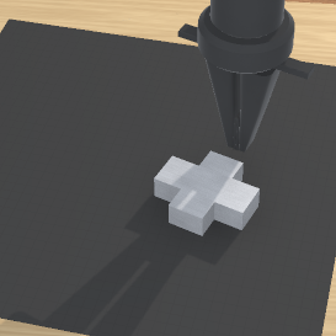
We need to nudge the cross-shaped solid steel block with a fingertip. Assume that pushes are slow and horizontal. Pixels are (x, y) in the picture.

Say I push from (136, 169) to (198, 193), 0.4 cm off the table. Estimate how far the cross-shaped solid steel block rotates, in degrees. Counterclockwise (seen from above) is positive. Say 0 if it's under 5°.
0
